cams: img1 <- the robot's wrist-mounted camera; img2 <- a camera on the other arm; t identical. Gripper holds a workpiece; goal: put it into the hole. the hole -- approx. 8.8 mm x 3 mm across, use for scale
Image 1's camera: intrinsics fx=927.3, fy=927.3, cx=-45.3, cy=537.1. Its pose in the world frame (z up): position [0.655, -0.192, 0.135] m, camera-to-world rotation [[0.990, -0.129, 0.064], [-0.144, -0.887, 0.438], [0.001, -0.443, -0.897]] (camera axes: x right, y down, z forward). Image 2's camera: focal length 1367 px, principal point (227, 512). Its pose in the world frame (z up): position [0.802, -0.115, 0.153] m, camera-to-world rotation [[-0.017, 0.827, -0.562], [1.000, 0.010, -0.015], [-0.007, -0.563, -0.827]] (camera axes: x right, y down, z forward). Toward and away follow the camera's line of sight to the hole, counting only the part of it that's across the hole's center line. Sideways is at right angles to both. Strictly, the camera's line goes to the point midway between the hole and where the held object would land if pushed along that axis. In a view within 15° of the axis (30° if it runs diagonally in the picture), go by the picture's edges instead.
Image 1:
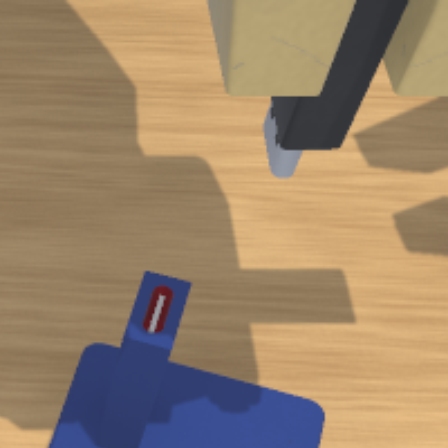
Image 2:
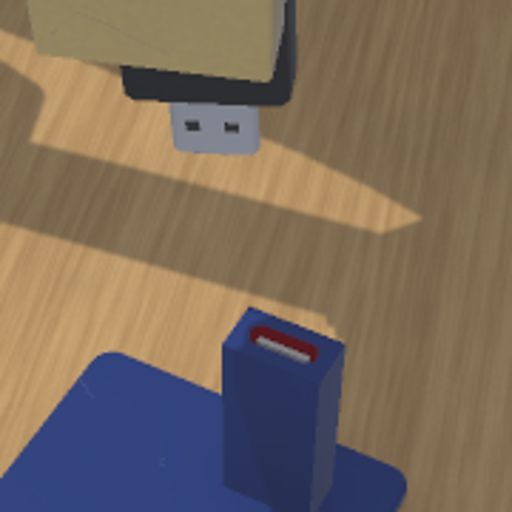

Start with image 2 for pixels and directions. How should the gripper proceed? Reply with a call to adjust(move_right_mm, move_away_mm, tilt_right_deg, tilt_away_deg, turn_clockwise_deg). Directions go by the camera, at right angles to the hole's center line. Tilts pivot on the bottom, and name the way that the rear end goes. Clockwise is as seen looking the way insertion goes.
adjust(7.2, 4.5, 4, -2, 19)
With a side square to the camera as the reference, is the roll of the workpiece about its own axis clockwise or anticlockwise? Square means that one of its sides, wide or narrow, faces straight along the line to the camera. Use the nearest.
clockwise
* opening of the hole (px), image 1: (158, 309)
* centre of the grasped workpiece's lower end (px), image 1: (277, 149)
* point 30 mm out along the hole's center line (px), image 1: (210, 131)
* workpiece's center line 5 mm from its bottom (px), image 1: (292, 111)
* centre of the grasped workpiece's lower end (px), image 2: (217, 147)
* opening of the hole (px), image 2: (283, 344)
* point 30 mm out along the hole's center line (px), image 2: (292, 141)
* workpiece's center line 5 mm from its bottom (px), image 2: (213, 103)
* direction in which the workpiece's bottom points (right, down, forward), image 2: [0.07, 0.59, 0.80]
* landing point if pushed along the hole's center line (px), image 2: (220, 373)
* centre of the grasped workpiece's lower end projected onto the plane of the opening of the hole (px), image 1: (202, 346)
